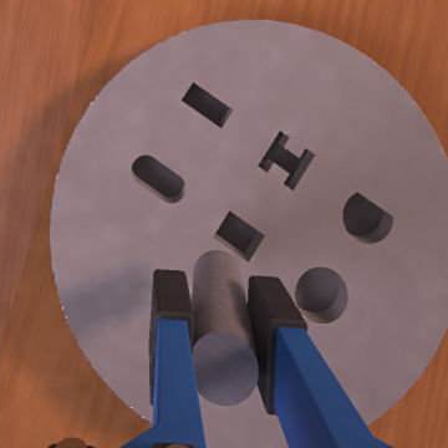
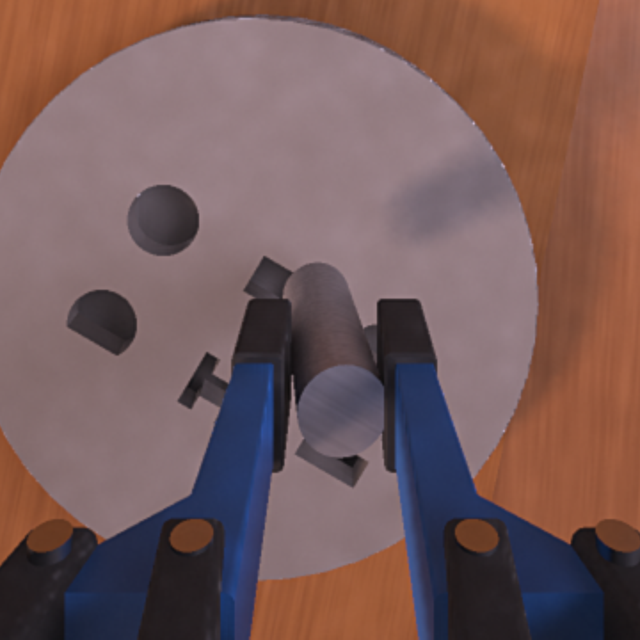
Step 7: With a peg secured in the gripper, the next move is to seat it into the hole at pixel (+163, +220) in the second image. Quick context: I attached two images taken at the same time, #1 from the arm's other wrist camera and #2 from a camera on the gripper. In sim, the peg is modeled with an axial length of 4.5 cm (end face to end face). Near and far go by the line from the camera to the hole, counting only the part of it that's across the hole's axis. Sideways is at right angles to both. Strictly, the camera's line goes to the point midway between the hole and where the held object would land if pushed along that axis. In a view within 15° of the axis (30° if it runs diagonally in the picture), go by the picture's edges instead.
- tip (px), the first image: (217, 275)
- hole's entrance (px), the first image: (321, 295)
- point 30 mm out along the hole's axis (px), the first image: (360, 346)
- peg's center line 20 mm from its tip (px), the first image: (219, 309)
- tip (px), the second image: (316, 295)
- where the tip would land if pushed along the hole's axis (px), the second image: (317, 264)
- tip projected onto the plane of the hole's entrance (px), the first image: (209, 253)
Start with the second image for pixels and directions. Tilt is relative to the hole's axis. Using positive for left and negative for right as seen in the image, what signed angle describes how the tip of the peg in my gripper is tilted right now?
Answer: 6°
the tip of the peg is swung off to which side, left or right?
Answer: left
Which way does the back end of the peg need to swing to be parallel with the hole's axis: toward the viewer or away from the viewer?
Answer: away
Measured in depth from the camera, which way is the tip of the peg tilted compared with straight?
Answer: Away from the camera
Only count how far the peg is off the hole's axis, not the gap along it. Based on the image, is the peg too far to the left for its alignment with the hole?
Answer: No
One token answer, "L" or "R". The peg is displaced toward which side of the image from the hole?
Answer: R
